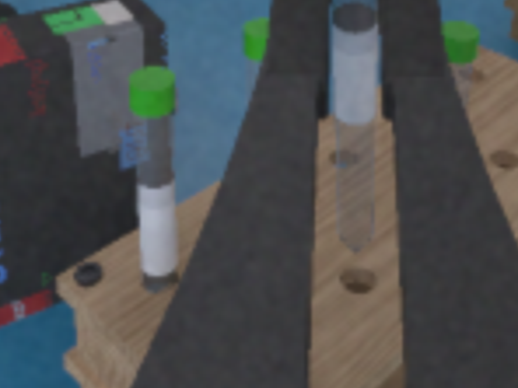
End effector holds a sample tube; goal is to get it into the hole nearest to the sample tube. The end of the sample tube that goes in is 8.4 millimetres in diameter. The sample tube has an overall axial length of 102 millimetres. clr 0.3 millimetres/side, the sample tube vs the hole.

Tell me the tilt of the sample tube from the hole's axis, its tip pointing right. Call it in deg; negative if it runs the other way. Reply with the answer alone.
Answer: 2
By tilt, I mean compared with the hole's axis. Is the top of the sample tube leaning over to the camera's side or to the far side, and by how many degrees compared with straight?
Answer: To the camera's side, 16 degrees.
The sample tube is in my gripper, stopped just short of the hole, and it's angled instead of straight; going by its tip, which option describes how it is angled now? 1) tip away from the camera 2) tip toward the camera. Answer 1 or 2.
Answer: 1
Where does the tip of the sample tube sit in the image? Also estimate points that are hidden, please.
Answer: [356, 248]
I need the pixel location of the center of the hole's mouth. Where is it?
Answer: [358, 279]
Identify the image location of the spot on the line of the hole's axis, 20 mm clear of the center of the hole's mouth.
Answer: [362, 214]
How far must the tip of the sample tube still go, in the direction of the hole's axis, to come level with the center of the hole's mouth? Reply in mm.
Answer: 11.6 mm
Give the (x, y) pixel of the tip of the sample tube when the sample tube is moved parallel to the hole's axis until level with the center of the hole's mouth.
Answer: [353, 286]
